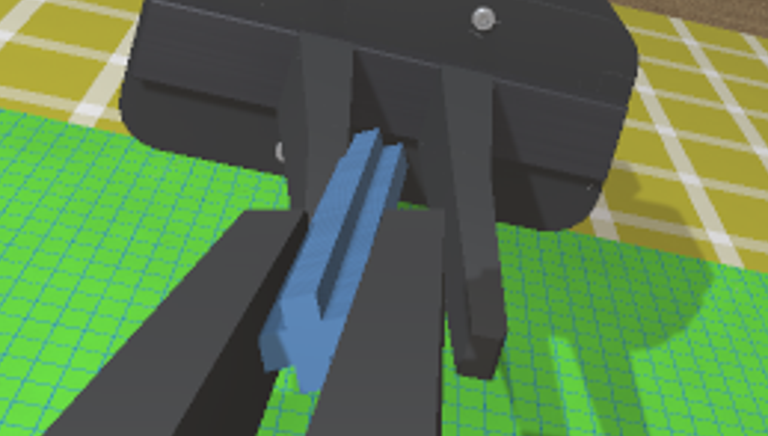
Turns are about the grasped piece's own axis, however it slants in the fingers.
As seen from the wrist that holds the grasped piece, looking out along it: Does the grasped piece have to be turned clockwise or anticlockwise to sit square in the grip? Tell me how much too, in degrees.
Clockwise, 13°
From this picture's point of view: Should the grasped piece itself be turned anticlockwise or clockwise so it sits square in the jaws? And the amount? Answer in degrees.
Clockwise, 13°
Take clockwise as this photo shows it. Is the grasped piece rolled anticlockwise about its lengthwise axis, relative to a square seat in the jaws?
Yes
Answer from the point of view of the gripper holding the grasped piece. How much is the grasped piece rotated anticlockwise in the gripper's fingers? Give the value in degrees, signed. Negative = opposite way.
+13
